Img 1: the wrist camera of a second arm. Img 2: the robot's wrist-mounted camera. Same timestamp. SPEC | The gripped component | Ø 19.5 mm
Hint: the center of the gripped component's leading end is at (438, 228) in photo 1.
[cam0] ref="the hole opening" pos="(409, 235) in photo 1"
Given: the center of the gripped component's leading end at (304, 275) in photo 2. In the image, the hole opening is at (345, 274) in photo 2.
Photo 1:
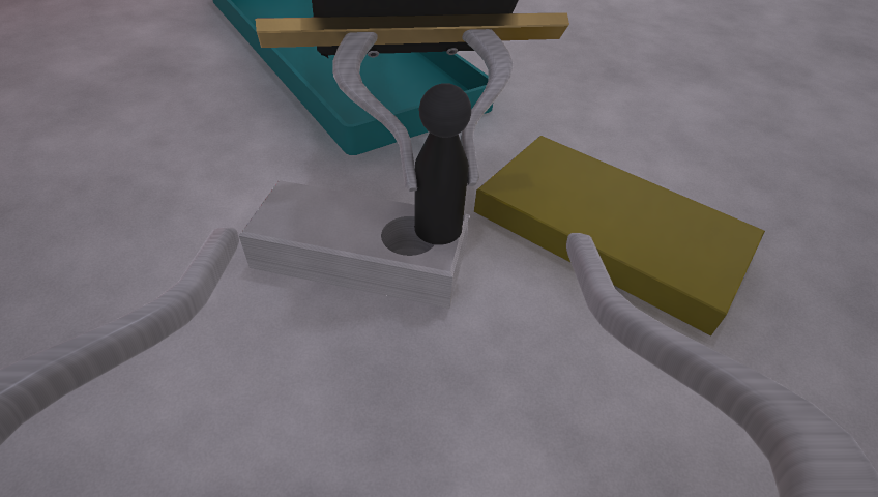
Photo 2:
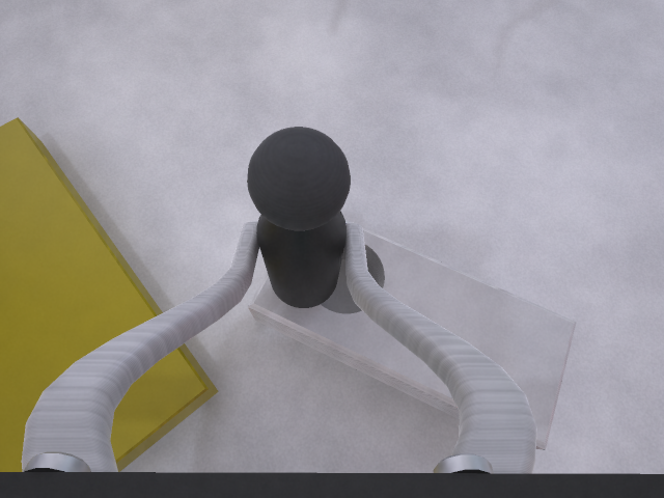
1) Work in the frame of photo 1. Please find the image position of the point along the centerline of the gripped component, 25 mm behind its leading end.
(441, 180)
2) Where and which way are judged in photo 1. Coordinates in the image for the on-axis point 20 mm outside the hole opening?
(409, 196)
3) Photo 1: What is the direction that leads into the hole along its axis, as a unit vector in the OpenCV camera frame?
[-0.05, 0.69, 0.72]
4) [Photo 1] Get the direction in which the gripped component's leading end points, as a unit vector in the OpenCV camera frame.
[-0.05, 0.69, 0.72]
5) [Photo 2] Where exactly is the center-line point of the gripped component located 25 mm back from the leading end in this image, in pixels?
(302, 242)
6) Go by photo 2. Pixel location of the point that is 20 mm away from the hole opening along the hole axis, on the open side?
(351, 250)
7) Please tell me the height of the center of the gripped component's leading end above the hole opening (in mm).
1
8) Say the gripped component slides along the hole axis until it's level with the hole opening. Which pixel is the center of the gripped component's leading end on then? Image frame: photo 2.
(304, 276)
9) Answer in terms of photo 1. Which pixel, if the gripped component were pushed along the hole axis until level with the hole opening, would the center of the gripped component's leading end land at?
(438, 230)
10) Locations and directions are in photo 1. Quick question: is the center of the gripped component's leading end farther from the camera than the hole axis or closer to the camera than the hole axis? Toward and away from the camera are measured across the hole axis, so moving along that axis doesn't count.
farther
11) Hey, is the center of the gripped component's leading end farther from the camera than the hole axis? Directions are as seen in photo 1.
yes
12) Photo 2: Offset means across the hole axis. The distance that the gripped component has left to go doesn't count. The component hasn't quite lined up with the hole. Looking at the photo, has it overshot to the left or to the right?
It has overshot to the left.
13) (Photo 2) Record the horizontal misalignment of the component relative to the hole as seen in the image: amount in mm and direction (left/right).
12 mm left
